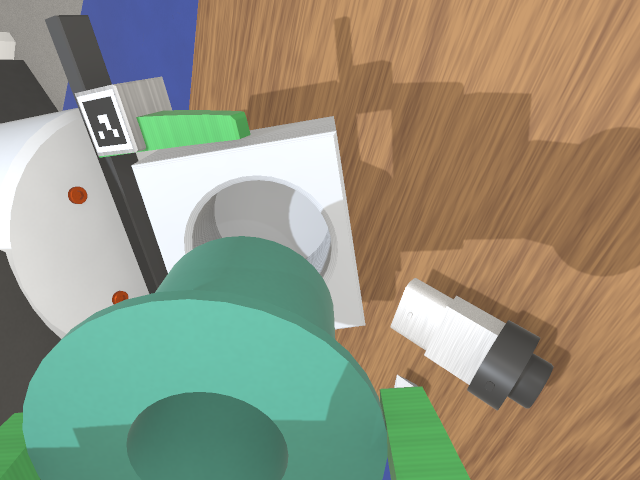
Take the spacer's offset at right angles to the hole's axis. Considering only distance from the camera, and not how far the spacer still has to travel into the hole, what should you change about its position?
Move it closer to the camera

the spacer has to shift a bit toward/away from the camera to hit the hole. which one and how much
toward, 2.9 mm

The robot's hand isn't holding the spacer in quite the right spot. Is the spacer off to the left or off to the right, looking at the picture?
It's off to the right.
